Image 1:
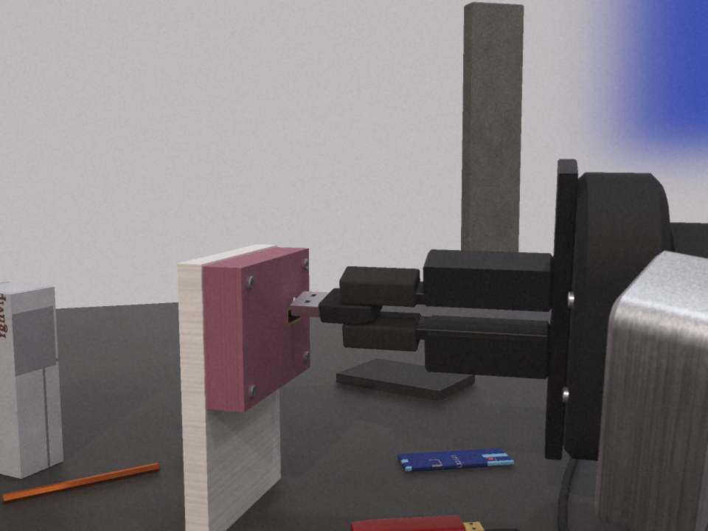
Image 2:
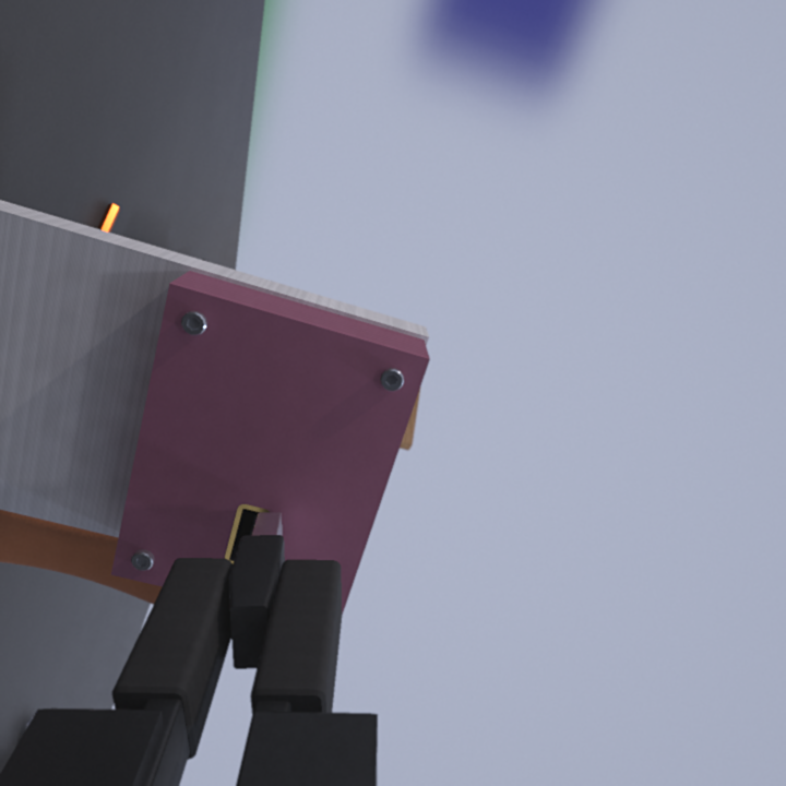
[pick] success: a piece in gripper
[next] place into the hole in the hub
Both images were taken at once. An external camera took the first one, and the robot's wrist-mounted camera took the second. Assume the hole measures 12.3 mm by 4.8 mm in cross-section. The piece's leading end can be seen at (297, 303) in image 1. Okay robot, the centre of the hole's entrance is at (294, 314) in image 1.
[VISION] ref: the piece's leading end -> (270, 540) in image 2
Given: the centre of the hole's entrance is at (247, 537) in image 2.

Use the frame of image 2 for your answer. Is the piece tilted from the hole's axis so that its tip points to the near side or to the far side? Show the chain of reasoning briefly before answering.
Tip at (270, 540)
30 mm back along its center line: (250, 632)
If it were straight, that would be at (242, 649)
The difference has a component of 17.0 px to the near side
At about 5.44 px/mm, that's 17.0 / 5.44 = 3.1 mm
Its back end leans asin(3.1 / 30) = 6° that way, so its tip points to the far side
Answer: far side
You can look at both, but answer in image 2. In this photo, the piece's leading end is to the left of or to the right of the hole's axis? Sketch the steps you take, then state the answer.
Tip at (270, 540), hole at (247, 537)
Gap along the axis ≈ 2.0 mm
Pushed straight in, it lands at (272, 535)
Its miss has a component of 22.9 px right
Scale that way ≈ 5.13 px/mm
Offset = 22.9 / 5.13 = 4.5 mm
Answer: right
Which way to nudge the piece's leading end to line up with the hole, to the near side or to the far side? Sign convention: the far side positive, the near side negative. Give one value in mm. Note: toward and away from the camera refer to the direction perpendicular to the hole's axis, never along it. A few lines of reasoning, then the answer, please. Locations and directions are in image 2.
Image 2: tip at (270, 540), hole at (247, 537)
Image 1: tip at (297, 303), hole at (294, 314)
Let g be the gap along the axis, d the offset away from image 2's camera, and s the offset to the right in image 2
s ≈ 4.5 mm
In image 2 it looks -0.6 mm out along the axis: 0.55 g + 0.84 d - 0.02 s = -0.6
In image 1 it looks 0.9 mm out along the axis: 0.93 g + 0.36 d - 0.07 s = 0.9
Solving: g = 2.1 mm, d = -2.0 mm
Answer: 2.0
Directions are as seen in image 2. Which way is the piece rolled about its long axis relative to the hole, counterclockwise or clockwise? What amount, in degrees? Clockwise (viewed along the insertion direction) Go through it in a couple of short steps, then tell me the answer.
Across its tip, its midline runs from (259, 540) to (282, 540)
Matched to the hole, that would run from (259, 537) to (282, 543)
So it's rolled about 16° counterclockwise
Answer: 16° counterclockwise
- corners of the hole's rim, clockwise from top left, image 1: (288, 310), (300, 304), (300, 317), (288, 323)
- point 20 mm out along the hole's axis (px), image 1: (345, 316)
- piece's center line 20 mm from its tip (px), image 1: (347, 306)
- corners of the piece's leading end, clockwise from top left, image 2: (257, 512), (281, 511), (283, 568), (260, 568)
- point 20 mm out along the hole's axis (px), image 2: (227, 601)
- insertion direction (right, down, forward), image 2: [-0.03, -0.34, 0.94]
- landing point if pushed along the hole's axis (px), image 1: (292, 302)
